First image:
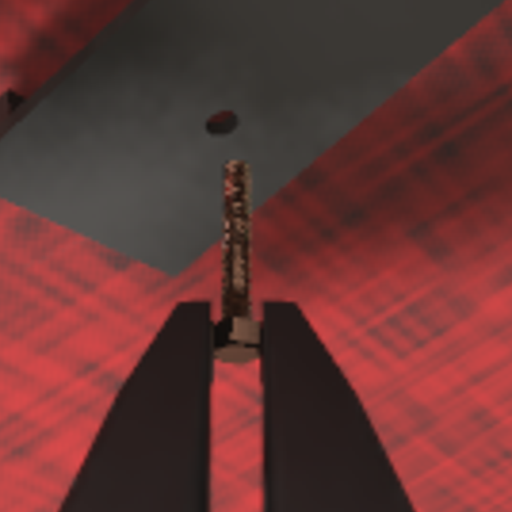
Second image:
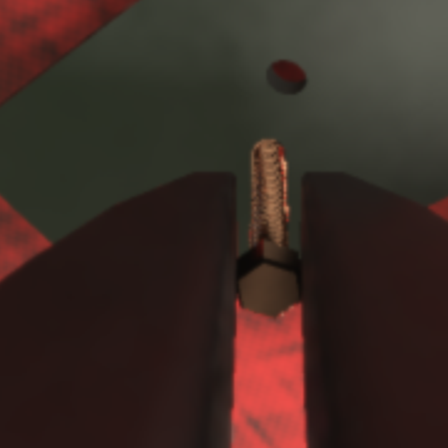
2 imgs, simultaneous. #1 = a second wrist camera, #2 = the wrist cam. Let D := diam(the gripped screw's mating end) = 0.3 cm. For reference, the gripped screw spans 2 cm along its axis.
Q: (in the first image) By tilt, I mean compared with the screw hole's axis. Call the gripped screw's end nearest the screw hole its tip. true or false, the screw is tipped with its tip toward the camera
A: true

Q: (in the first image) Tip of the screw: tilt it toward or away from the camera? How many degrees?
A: Away, 8°

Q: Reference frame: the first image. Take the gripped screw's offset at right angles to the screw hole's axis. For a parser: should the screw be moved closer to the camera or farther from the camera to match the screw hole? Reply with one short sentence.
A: It should be moved farther from the camera.

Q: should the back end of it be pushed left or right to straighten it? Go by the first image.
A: right

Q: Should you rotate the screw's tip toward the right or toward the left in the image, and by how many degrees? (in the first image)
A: Toward the left, 16°

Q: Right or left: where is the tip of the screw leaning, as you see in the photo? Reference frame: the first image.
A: right
